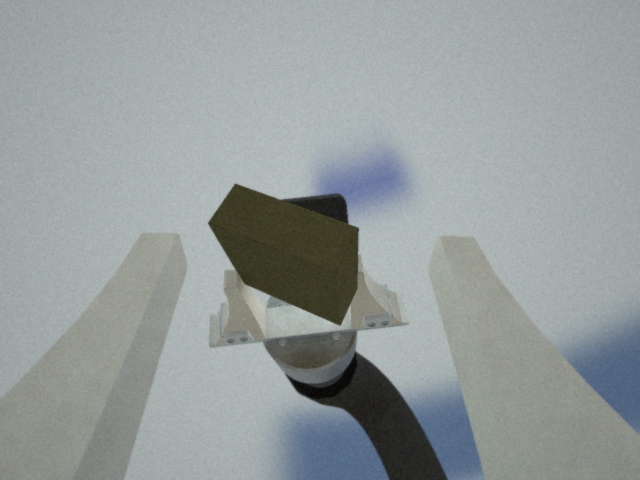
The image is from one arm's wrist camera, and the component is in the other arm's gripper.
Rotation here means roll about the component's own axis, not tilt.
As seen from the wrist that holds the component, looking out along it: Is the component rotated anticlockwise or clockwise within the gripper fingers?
Anticlockwise

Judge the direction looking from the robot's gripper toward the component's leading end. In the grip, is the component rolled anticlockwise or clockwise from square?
Anticlockwise
